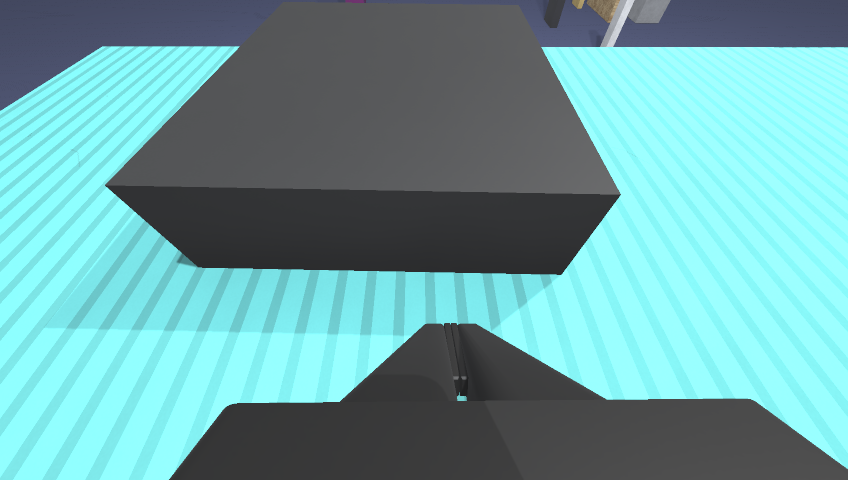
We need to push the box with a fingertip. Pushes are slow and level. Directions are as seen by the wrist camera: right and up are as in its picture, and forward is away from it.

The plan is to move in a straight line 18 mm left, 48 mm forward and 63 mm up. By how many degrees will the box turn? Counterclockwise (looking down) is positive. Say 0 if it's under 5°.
0

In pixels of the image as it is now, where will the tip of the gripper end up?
[405, 177]
